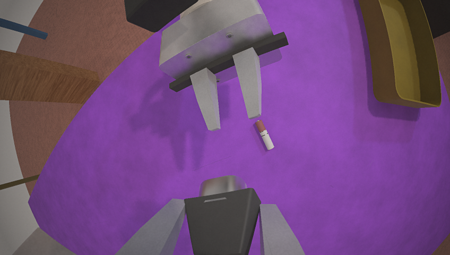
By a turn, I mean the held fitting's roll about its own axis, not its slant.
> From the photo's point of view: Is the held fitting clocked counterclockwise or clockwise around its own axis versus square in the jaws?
counterclockwise
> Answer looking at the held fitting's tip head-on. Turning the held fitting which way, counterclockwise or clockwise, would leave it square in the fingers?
counterclockwise
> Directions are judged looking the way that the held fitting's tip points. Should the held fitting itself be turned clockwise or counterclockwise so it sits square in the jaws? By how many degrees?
clockwise, 19°
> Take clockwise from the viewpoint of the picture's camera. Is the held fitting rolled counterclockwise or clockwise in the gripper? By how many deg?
counterclockwise, 19°
